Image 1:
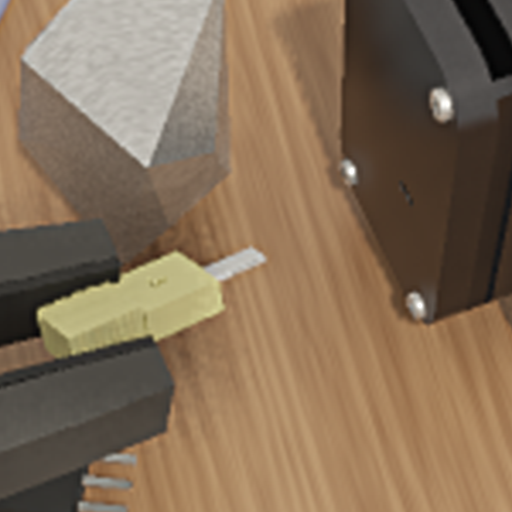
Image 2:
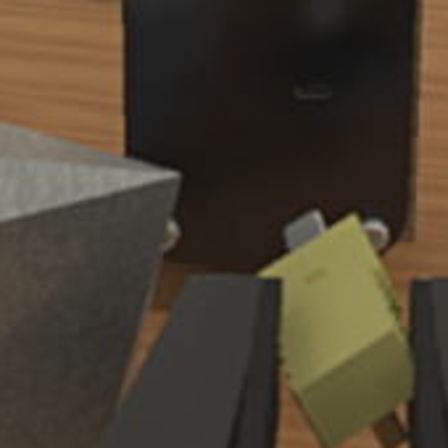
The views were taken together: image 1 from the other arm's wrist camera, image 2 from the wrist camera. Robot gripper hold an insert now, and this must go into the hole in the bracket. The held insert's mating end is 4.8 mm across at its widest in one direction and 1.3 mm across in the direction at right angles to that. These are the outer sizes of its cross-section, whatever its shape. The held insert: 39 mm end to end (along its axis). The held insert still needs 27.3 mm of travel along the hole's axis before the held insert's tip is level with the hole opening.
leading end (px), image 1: x=257, y=254
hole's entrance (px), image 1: x=406, y=193
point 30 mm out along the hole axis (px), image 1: x=243, y=251
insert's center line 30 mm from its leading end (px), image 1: x=105, y=322
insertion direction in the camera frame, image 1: [0.92, -0.36, 0.16]
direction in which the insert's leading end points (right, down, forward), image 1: [0.81, -0.44, 0.39]
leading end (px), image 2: x=301, y=223
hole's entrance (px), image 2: x=313, y=91
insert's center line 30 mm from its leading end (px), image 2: x=344, y=343
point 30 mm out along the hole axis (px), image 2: x=304, y=214
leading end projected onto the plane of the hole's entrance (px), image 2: x=310, y=111
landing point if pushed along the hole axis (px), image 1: x=404, y=202

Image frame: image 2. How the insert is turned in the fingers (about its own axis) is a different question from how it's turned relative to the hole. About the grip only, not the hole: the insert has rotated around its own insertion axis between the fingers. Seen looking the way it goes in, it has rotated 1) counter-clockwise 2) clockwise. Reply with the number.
1

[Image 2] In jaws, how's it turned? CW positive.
-29.3°

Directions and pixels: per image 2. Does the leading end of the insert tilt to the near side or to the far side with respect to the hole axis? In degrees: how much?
far side, 11.8°

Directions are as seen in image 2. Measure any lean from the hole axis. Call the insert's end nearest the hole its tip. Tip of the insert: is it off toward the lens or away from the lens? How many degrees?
Away from the lens, 11.8°

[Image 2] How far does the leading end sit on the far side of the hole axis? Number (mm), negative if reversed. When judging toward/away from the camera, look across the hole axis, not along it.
3.1

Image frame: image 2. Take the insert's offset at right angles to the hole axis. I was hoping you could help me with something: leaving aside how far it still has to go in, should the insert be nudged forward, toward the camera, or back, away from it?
forward

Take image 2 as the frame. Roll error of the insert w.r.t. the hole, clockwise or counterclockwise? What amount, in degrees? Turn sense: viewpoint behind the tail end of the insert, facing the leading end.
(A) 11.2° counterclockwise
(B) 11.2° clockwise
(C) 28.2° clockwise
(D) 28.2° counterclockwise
D

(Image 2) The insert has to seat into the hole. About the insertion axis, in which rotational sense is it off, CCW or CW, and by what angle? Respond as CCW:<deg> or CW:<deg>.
CCW:28.2

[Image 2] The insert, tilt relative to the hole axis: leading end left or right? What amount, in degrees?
left, 10.3°

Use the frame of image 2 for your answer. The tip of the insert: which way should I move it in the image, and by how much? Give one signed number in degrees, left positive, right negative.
-10.3°
